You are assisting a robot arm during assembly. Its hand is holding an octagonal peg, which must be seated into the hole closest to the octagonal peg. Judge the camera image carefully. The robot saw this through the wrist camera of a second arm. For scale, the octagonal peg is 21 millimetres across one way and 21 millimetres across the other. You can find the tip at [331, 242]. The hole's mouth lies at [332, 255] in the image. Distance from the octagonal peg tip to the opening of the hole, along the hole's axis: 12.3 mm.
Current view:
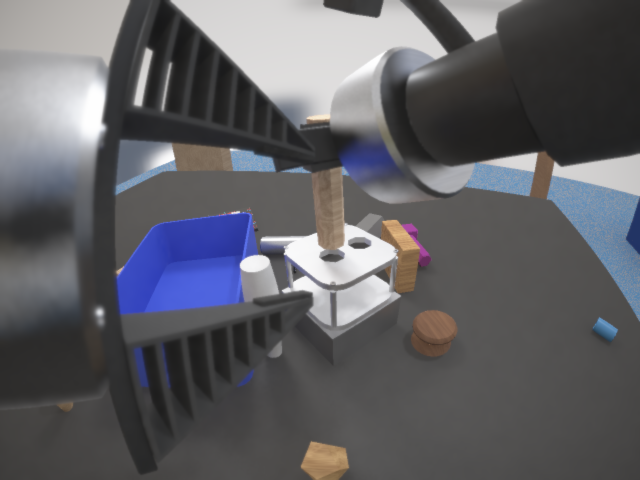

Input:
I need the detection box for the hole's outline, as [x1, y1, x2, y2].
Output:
[318, 248, 344, 262]

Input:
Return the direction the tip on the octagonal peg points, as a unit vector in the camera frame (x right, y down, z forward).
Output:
[0.08, 0.84, 0.53]

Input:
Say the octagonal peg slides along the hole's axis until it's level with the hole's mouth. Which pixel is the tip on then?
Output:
[332, 255]

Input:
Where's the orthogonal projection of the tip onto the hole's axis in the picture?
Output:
[331, 242]

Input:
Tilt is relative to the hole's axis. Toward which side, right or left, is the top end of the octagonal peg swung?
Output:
left

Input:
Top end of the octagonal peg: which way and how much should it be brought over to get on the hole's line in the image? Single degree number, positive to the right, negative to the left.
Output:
2°

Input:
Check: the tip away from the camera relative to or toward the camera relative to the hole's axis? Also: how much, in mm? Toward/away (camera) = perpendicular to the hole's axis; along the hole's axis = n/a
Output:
0.0 mm

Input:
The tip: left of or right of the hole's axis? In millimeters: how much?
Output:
0.0 mm
